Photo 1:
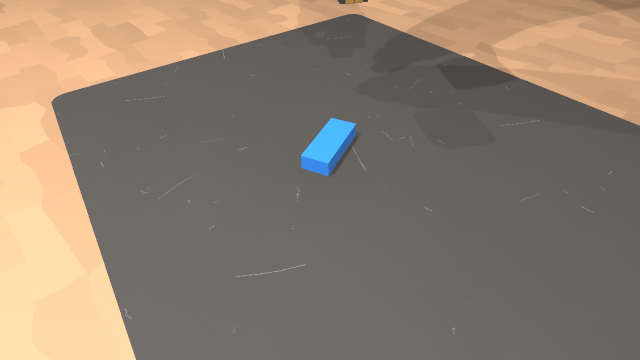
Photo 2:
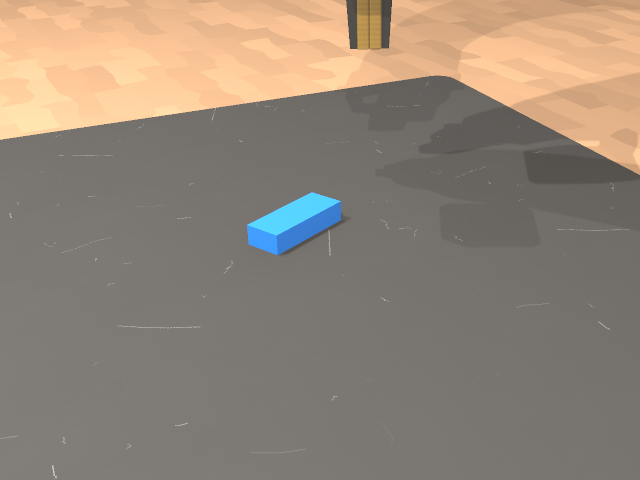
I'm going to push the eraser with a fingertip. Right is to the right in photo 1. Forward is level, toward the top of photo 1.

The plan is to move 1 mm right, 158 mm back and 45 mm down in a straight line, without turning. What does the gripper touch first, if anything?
Nothing
